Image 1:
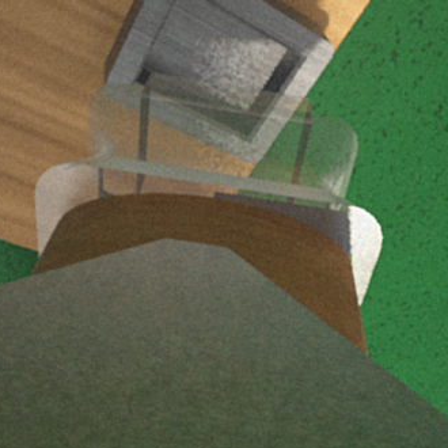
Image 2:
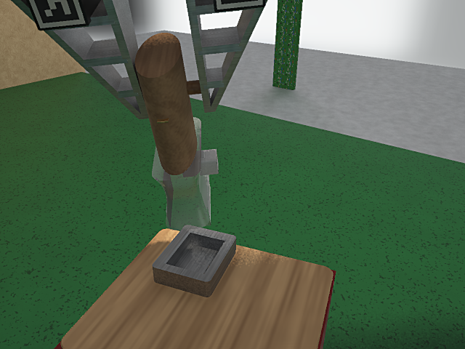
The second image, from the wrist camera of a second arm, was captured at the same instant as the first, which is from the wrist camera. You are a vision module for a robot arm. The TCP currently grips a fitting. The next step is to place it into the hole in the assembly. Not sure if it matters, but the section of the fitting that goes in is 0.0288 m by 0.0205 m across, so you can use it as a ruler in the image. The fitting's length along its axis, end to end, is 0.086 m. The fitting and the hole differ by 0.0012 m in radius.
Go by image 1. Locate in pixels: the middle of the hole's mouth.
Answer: (219, 71)
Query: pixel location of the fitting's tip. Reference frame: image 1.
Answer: (223, 136)
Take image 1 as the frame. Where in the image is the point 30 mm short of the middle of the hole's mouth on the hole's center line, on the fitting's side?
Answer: (240, 140)
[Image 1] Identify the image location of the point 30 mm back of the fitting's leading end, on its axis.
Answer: (211, 213)
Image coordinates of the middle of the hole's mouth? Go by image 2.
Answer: (196, 250)
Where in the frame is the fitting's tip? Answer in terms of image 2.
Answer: (191, 208)
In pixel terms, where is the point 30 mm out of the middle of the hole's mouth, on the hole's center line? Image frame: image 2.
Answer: (194, 206)
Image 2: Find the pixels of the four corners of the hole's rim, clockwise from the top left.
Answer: (190, 231), (224, 239), (203, 272), (165, 262)
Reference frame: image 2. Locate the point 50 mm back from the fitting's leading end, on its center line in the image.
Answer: (174, 130)
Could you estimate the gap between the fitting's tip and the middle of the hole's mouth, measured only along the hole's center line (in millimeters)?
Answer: 31 mm
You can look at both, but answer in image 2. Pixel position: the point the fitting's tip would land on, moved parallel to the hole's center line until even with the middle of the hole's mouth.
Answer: (193, 254)
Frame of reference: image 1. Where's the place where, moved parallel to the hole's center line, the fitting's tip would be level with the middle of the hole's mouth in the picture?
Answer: (204, 64)
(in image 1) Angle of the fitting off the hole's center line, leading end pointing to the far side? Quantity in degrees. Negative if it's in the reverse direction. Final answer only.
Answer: +11
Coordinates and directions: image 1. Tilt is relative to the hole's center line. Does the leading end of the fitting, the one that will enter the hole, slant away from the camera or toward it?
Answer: away
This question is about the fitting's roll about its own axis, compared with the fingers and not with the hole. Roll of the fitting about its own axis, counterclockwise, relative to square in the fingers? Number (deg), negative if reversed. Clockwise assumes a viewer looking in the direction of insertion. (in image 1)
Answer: 0
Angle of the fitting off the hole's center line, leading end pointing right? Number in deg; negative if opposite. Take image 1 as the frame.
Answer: +9
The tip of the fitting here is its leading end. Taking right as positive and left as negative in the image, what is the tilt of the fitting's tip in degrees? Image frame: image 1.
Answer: 9°
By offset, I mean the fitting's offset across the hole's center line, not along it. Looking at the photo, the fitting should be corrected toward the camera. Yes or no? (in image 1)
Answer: No
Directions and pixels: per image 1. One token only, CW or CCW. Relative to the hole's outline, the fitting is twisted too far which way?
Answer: CCW
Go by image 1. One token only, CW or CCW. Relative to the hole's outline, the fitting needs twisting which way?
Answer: CW
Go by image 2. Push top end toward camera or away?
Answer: away
